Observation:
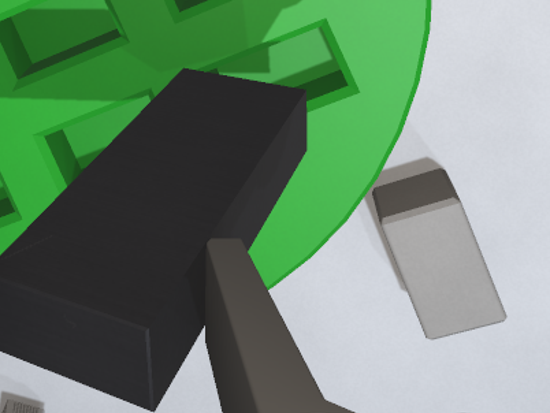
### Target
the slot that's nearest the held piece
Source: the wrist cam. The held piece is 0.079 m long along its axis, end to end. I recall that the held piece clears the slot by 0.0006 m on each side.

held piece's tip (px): (244, 107)
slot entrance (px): (276, 80)
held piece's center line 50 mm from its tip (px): (148, 232)
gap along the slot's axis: 16.8 mm
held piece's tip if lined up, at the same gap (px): (277, 103)
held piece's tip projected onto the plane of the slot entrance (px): (246, 84)
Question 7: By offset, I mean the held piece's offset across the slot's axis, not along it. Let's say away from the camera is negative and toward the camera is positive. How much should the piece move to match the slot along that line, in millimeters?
+1.5 mm
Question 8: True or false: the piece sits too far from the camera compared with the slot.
True
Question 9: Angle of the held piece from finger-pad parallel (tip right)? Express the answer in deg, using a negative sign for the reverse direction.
+29
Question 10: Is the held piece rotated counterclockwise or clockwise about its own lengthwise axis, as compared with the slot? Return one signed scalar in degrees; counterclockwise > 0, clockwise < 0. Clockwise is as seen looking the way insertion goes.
-25
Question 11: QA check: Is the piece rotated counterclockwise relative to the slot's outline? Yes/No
No
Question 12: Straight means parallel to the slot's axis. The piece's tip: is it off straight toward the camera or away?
Toward, by 11°.
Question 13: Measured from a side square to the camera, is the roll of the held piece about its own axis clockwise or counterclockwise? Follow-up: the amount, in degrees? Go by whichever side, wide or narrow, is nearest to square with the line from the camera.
counterclockwise, 33 degrees
